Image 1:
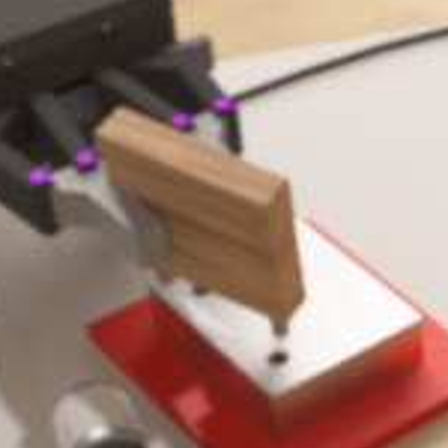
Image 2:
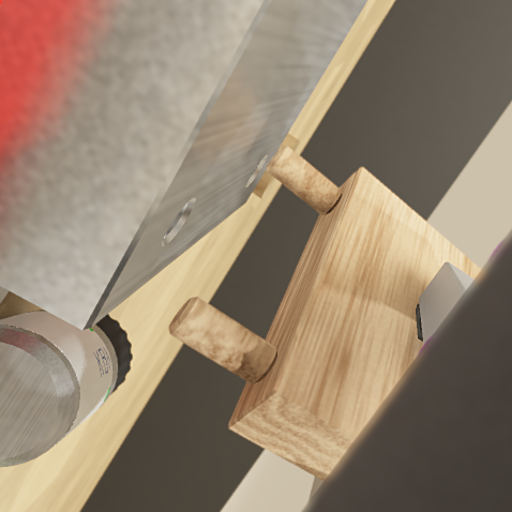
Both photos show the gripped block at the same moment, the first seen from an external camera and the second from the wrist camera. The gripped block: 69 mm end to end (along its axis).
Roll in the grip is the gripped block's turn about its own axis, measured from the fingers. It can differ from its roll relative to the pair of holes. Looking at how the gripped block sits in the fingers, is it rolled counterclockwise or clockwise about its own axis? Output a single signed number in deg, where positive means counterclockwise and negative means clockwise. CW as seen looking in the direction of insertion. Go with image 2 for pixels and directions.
+24
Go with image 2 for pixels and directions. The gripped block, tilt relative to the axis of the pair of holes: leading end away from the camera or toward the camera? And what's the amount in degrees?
toward, 11°
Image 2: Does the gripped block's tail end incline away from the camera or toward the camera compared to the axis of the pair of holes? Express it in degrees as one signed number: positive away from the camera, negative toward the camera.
+11
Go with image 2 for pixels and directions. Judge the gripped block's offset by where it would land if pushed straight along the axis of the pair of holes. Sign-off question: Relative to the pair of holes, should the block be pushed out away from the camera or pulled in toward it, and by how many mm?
Out away from the camera, 4.6 mm
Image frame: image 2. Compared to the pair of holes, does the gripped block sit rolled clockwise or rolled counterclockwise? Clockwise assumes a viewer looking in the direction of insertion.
counterclockwise
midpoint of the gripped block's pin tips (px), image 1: [223, 306]
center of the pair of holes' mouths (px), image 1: [239, 322]
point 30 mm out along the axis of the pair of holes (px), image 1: [229, 247]
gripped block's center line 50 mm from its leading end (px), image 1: [200, 199]
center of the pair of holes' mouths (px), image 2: [225, 191]
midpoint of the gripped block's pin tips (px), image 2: [234, 222]
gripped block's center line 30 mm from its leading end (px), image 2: [377, 326]
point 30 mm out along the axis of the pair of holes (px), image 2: [378, 289]
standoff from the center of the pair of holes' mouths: 4.3 mm
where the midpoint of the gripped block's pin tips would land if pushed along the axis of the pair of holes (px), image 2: [210, 206]
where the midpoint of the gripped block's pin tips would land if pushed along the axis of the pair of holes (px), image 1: [225, 316]
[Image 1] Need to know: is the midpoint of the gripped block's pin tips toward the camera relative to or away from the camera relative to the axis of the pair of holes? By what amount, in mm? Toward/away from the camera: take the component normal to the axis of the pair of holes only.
away, 4.0 mm
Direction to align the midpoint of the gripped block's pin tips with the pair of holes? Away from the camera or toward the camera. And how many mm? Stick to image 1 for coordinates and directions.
toward, 4.0 mm
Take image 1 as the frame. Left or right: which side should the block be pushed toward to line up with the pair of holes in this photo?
right
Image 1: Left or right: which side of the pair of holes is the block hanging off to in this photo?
left
